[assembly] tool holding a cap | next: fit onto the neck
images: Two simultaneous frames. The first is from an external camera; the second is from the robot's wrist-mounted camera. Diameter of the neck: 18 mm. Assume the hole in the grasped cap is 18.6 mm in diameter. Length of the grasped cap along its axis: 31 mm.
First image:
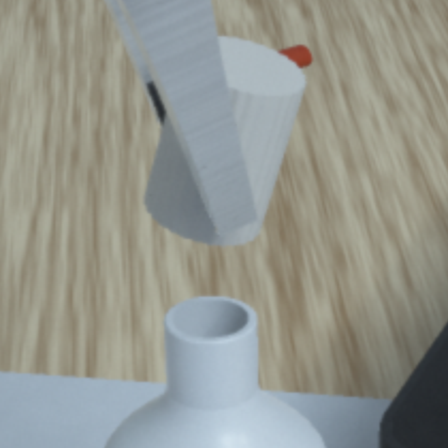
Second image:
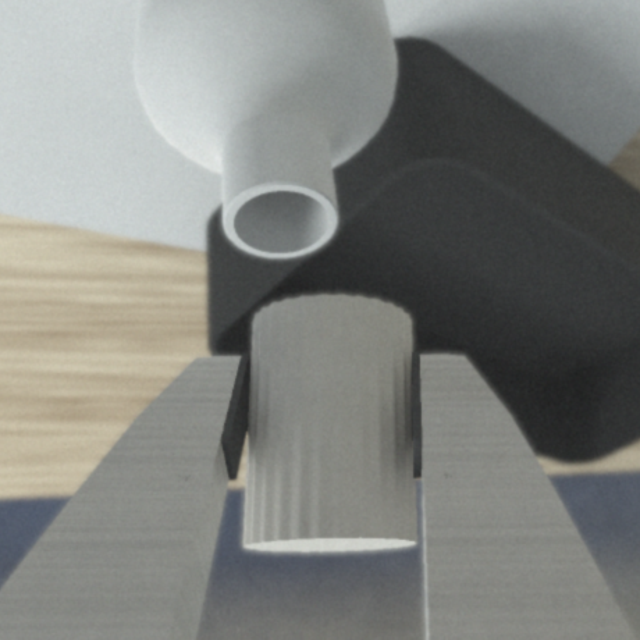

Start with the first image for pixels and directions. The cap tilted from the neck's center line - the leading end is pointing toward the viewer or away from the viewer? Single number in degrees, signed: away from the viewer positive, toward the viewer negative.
3
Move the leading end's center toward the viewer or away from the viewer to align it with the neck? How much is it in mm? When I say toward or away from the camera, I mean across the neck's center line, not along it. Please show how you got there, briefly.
The first image: leading end at x=202, y=213, neck at x=210, y=318
The second image: leading end at x=333, y=323, neck at x=281, y=223
Let g be the gap along the axis, d the offset away from the first image's camera, and s the offset to the right in the first image
s ≈ -1.0 mm
In the first image it looks 19.8 mm out along the axis: 0.87 g + 0.5 d = 19.8
In the second image it looks 6.2 mm across the axis (right is positive): 0.98 d - 0.22 s = 6.2
Solving: g = 19.3 mm, d = 6.1 mm
=> 6.1 mm toward
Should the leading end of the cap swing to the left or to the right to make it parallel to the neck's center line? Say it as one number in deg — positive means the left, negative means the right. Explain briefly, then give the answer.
Leading end at x=202, y=213
30 mm back along its center line: x=243, y=70
If it were straight, that would be at x=198, y=62
The difference has a component of 45.1 px to the right
At about 5.59 px/mm, that's 45.1 / 5.59 = 8.1 mm
Its rear end leans asin(8.1 / 30) = 16° that way, so its leading end points to the left
=> -16
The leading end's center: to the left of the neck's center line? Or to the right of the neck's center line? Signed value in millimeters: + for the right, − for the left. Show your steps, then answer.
Leading end at x=202, y=213, neck at x=210, y=318
Gap along the axis ≈ 19.4 mm
Pushed straight on, it lands at x=204, y=302
Its miss has a component of 5.2 px to the left
Scale that way ≈ 5.18 px/mm
Offset = 5.2 / 5.18 = 1.0 mm
=> -1.0
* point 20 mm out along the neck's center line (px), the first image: x=208, y=224
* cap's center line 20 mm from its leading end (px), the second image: x=331, y=461
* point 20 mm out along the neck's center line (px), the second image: x=290, y=328
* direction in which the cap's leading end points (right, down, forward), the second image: [-0.03, -0.94, 0.35]
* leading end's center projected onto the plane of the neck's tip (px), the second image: x=321, y=222
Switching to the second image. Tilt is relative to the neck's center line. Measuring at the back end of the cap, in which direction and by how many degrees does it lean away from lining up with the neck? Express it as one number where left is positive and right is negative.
+6°
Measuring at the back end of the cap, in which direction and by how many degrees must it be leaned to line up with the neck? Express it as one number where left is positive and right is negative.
-6°
